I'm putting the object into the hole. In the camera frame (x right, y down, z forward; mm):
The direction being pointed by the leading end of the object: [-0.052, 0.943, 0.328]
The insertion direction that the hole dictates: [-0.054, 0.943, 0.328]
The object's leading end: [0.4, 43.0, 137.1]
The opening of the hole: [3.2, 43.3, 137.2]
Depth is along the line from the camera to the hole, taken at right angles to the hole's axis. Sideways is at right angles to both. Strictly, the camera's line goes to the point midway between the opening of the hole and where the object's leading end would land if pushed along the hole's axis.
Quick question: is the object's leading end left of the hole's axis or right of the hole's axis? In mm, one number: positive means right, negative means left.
-3
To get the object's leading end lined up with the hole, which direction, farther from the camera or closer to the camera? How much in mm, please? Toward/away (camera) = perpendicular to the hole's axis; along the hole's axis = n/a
0 mm
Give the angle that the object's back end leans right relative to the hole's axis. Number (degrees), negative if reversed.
0
